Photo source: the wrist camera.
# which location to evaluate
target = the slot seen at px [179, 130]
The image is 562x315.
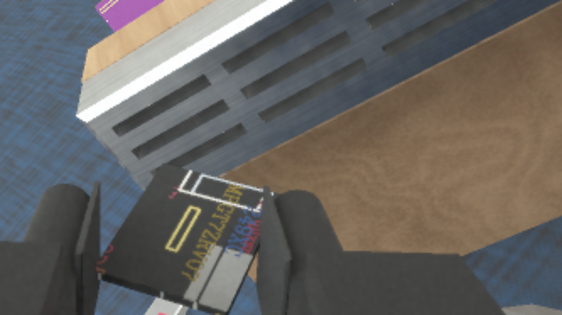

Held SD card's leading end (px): (220, 182)
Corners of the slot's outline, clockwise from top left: (130, 150), (222, 98), (230, 109), (138, 159)
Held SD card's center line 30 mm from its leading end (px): (162, 286)
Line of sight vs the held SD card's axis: 42°
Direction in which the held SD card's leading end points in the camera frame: [0.38, -0.63, 0.67]
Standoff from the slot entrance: 29.9 mm
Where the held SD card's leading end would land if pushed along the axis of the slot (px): (218, 97)
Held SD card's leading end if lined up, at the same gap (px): (176, 215)
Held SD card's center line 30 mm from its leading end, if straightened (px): (223, 294)
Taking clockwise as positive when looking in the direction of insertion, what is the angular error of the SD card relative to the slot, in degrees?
36°
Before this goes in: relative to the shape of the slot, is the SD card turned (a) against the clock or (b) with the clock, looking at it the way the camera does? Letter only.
b
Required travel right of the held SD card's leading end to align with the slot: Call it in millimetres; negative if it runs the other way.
-8.7
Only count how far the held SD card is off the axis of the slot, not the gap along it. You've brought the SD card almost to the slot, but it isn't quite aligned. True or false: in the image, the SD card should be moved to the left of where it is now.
True
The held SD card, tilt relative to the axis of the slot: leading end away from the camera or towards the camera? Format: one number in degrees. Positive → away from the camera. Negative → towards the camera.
0
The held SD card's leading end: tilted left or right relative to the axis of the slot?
Right
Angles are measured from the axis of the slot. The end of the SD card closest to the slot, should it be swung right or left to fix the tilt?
It should be swung left.
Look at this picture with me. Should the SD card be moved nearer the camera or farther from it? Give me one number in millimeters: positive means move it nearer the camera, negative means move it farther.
-8.6 mm
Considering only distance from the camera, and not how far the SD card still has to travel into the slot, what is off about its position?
It is too close to the camera
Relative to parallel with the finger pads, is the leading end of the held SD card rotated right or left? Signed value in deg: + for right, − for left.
21
